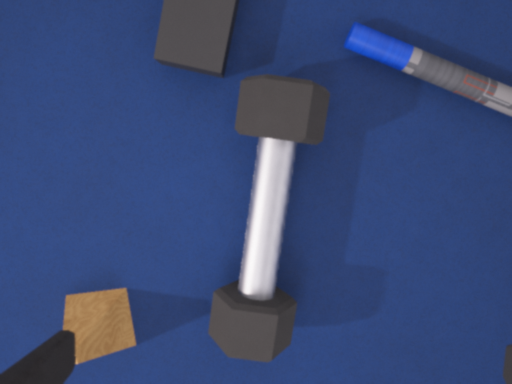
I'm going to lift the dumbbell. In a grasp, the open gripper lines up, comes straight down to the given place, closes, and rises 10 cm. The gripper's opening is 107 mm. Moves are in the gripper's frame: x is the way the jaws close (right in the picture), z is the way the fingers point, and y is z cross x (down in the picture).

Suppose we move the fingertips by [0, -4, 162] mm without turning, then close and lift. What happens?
It's held firmly, and lifts cleanly.
